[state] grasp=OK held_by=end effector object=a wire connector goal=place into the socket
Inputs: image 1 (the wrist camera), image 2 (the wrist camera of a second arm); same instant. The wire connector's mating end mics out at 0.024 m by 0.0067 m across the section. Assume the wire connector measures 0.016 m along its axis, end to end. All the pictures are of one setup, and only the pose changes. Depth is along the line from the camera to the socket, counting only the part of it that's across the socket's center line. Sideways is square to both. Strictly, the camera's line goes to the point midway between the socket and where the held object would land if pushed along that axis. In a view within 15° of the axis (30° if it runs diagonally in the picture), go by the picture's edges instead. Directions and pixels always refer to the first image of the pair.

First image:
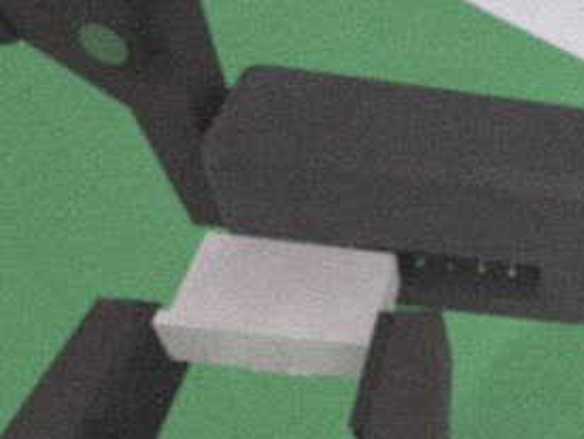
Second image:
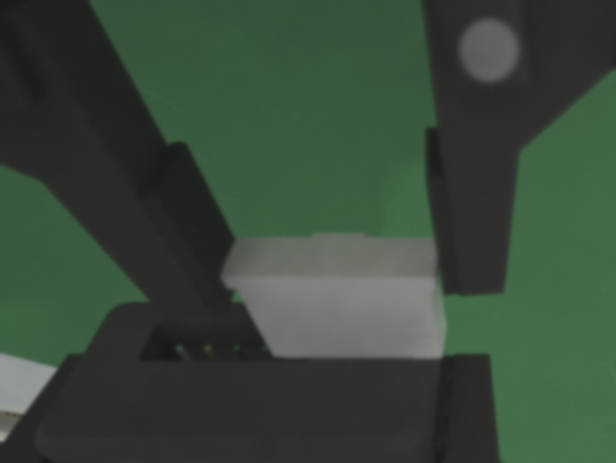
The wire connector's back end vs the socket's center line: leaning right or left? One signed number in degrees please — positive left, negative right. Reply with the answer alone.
0
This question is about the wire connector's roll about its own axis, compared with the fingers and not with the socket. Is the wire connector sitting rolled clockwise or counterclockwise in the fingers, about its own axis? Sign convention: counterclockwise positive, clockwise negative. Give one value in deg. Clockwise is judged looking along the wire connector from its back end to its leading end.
-7
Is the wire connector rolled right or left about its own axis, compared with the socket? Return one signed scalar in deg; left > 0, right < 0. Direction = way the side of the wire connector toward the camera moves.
0
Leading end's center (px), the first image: [306, 259]
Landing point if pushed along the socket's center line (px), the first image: [306, 258]

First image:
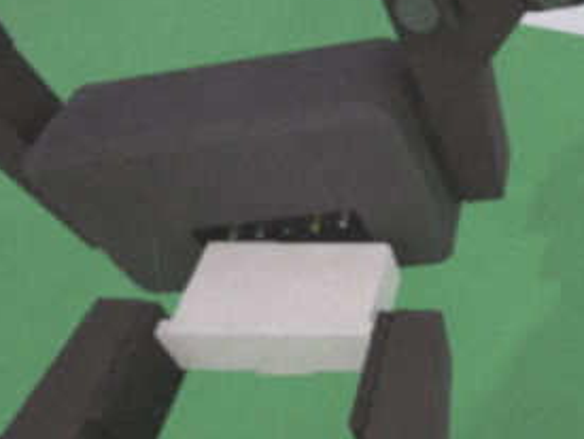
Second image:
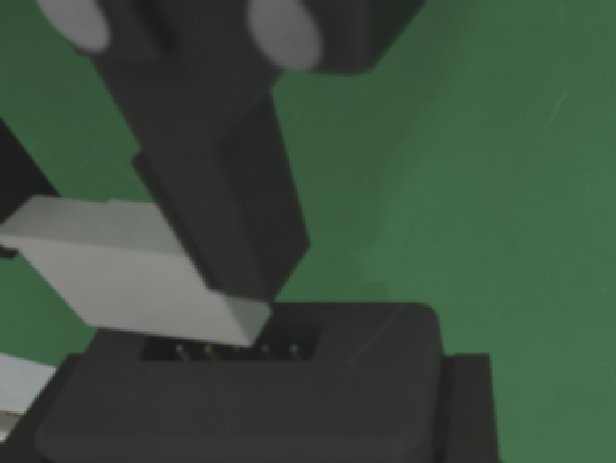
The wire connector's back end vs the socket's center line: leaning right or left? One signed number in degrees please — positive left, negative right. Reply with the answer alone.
0
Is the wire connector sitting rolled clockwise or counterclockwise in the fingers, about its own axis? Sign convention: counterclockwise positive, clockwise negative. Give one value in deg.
3
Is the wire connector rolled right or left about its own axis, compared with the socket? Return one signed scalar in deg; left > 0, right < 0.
-9
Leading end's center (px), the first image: [306, 259]
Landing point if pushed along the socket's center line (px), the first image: [316, 234]

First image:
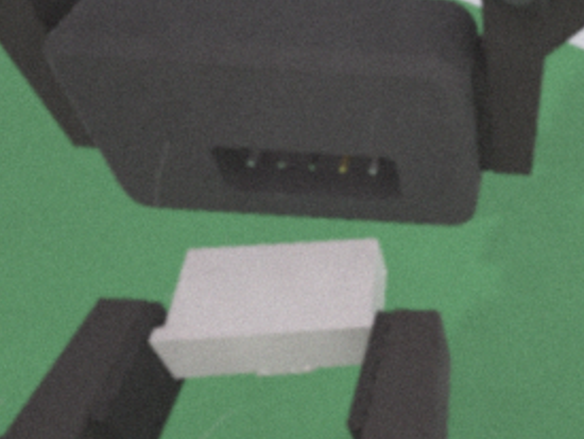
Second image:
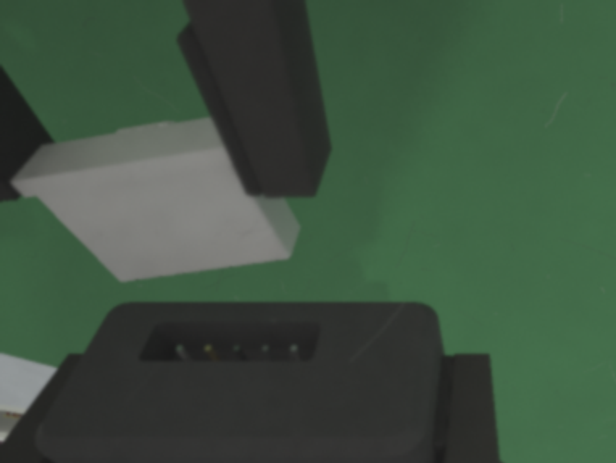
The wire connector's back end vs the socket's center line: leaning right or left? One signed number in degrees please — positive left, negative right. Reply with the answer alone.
-7
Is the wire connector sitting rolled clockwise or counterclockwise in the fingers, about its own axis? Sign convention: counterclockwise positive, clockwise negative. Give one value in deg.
0
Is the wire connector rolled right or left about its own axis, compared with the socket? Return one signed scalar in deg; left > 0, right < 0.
1
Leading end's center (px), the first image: [290, 260]
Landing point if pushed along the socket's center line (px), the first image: [313, 202]

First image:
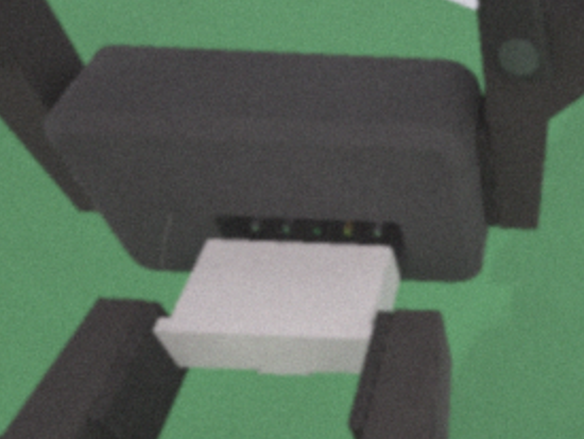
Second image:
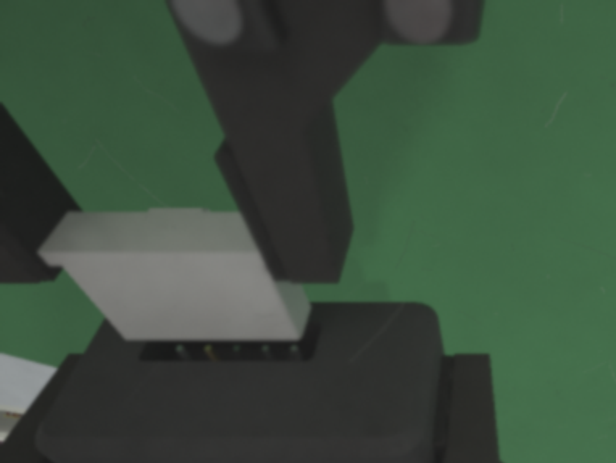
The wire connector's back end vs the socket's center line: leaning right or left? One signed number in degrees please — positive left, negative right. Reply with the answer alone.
0
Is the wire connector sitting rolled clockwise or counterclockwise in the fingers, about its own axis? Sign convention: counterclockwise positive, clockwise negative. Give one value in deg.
0
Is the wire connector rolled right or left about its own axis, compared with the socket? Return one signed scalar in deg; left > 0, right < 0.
0
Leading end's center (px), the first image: [306, 259]
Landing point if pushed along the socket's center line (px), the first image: [313, 238]

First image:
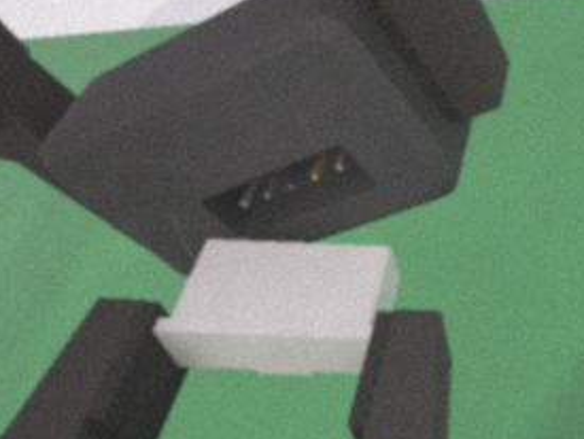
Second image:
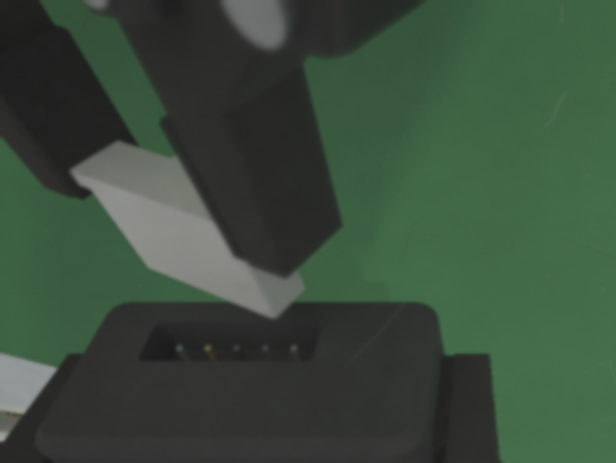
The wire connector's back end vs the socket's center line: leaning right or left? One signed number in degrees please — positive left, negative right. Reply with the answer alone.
-1
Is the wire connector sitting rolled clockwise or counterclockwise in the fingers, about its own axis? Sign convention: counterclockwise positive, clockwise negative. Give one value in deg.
0
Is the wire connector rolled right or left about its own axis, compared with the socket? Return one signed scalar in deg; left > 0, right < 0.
-26
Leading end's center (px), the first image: [306, 259]
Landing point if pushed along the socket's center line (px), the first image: [319, 224]

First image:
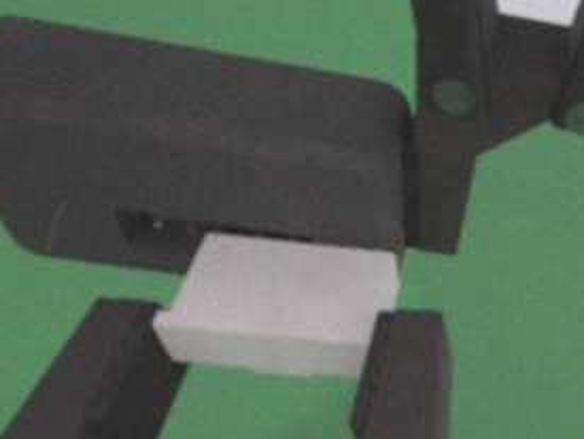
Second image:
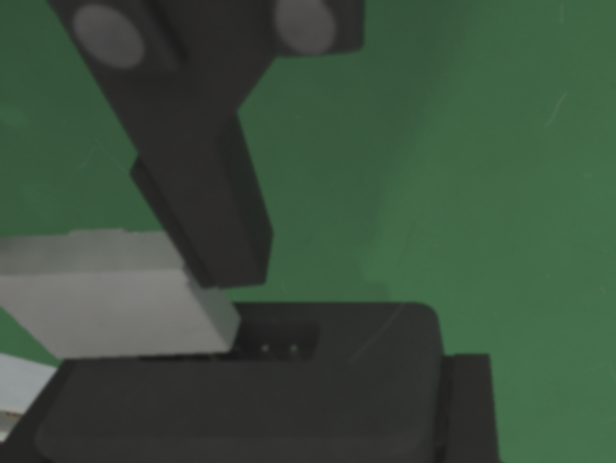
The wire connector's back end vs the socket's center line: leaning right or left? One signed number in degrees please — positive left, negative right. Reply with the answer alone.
0
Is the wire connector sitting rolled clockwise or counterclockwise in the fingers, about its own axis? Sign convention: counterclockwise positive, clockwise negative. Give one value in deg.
-6
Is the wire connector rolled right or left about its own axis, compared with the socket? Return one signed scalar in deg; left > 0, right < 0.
3
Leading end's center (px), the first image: [306, 259]
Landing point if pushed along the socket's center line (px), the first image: [308, 254]
